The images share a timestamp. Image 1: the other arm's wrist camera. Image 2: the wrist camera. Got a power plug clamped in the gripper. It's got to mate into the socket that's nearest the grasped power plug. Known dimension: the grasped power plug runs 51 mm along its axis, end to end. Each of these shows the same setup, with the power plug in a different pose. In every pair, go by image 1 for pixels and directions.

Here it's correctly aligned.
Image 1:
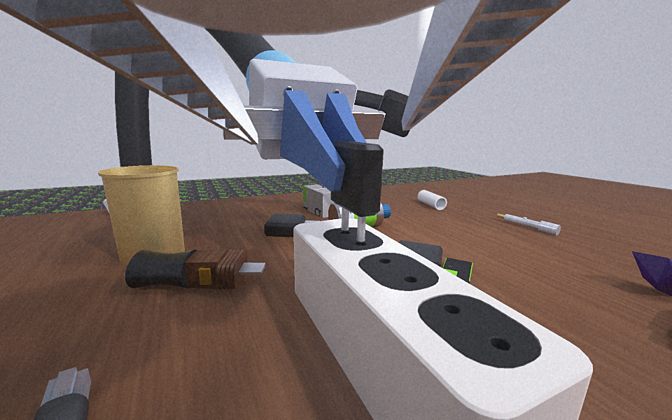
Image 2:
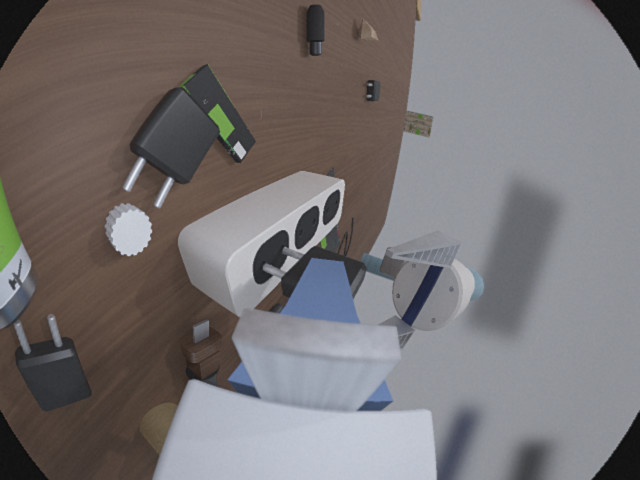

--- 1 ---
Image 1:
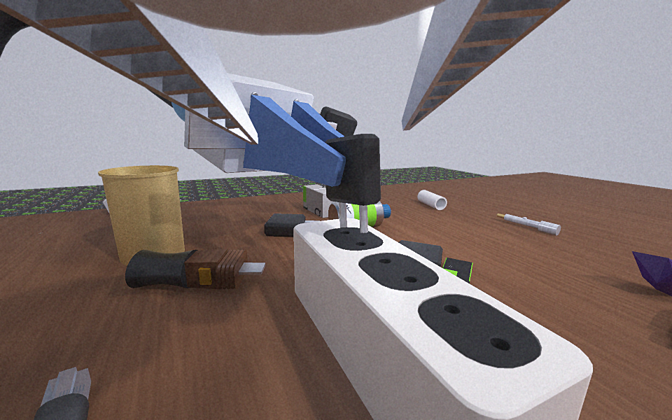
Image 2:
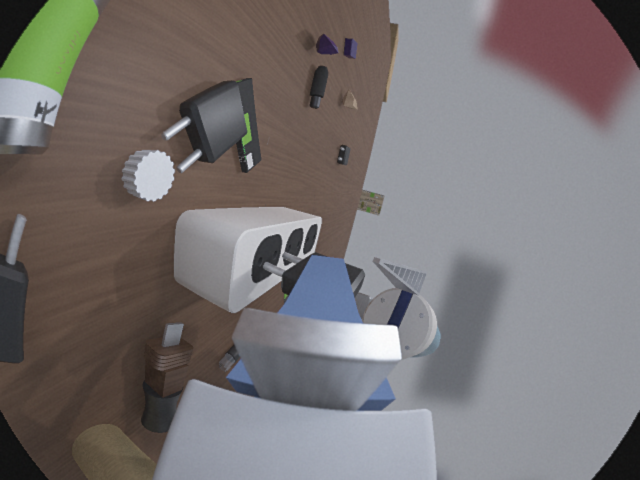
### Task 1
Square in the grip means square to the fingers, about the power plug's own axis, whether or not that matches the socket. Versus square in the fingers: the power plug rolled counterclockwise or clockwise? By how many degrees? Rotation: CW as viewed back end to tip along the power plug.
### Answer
clockwise, 14 degrees

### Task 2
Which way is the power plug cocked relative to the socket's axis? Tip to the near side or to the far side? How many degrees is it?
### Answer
near side, 7 degrees

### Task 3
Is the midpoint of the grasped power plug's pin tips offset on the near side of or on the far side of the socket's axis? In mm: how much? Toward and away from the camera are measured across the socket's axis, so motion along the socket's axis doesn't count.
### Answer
far side, 0.2 mm

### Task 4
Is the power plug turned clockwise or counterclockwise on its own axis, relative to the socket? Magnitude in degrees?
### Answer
counterclockwise, 9 degrees

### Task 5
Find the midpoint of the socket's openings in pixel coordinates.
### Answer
[352, 237]

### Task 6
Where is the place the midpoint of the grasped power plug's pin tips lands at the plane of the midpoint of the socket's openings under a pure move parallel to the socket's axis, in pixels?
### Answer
[353, 237]

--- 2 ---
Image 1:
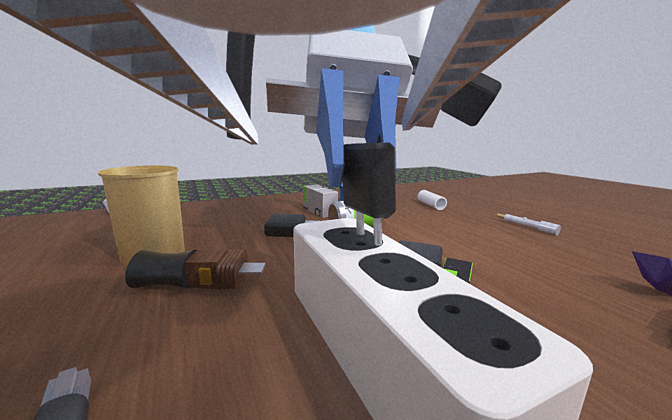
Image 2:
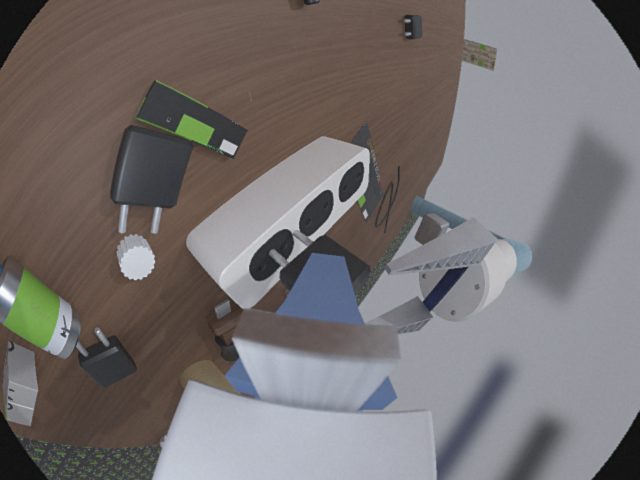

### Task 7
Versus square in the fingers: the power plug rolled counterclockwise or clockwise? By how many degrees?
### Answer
counterclockwise, 19 degrees

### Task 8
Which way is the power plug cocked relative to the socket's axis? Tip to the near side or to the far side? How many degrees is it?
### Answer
near side, 2 degrees

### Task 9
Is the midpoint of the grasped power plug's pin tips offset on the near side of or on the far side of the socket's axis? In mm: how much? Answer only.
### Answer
near side, 5.2 mm

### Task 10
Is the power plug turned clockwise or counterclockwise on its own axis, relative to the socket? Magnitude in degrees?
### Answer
clockwise, 1 degree

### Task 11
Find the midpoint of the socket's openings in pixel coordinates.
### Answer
[352, 237]

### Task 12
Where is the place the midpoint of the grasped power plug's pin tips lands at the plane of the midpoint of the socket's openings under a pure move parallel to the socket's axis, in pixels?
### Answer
[368, 241]

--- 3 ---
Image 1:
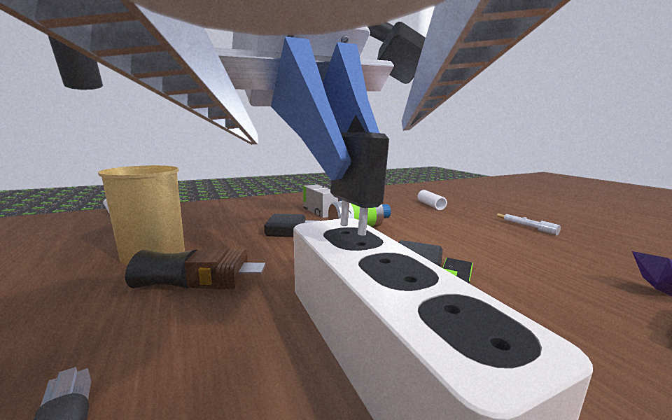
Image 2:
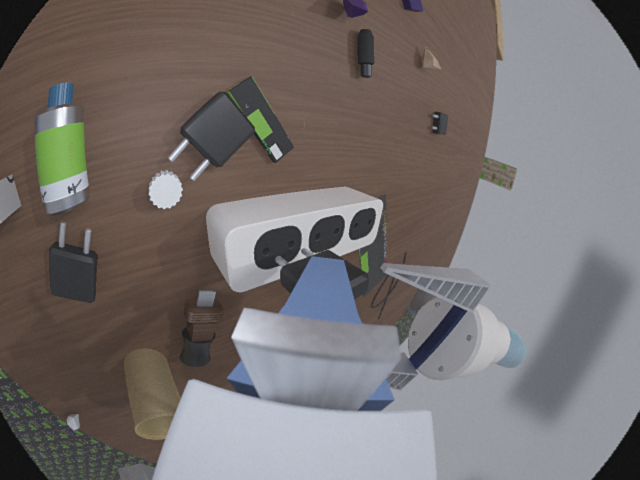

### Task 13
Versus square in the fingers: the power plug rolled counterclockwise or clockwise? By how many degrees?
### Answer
clockwise, 3 degrees

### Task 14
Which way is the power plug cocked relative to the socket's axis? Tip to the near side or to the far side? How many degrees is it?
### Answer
near side, 3 degrees

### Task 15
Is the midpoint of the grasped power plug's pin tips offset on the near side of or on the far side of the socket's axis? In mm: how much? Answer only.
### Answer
near side, 5.6 mm

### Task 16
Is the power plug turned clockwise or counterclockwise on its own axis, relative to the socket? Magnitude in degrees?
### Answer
counterclockwise, 2 degrees

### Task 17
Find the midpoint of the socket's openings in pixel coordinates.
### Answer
[352, 237]

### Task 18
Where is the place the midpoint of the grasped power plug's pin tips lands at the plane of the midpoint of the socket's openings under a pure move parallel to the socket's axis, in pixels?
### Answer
[352, 241]
